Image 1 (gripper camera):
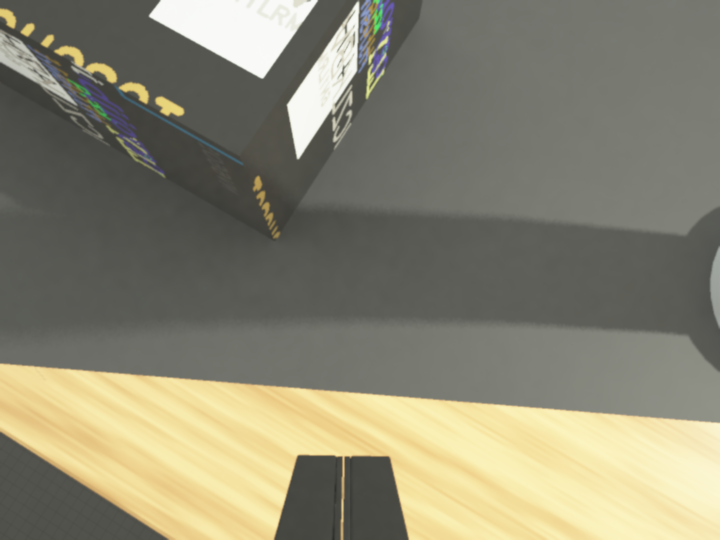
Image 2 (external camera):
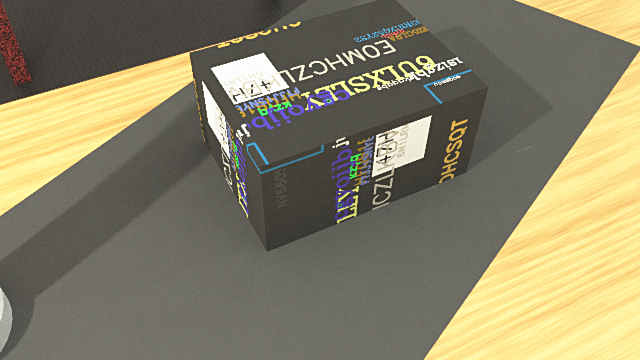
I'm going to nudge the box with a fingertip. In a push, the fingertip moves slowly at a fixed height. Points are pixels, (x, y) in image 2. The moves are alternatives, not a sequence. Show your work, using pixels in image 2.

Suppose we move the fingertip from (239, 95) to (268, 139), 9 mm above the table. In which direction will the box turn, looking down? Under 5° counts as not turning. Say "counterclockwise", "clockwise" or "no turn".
Center of mass: (333, 115)
Looking along the push, its line passes 43 mm right of the center of mass.
Pushing on the right turns it counterclockwise.
Answer: counterclockwise

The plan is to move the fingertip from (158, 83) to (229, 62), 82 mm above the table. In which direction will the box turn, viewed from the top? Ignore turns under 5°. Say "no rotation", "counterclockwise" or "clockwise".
Center of mass: (333, 115)
Looking along the push, its line passes 52 mm left of the center of mass.
Pushing on the left turns it clockwise.
Answer: clockwise

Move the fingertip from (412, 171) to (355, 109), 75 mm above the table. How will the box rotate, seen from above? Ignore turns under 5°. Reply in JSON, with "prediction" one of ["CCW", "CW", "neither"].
Center of mass: (333, 115)
Looking along the push, its line passes 1 mm left of the center of mass.
That leaves almost no lever to turn it.
Answer: {"prediction": "neither"}
